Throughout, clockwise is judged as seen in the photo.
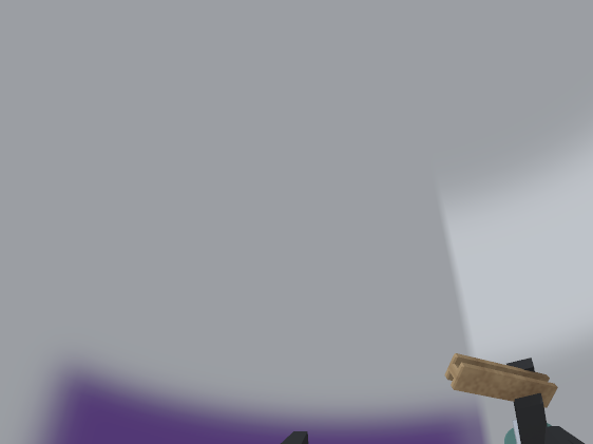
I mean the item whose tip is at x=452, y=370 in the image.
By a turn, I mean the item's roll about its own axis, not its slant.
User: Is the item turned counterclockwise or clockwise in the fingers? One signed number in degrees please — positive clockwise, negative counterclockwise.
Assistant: -25
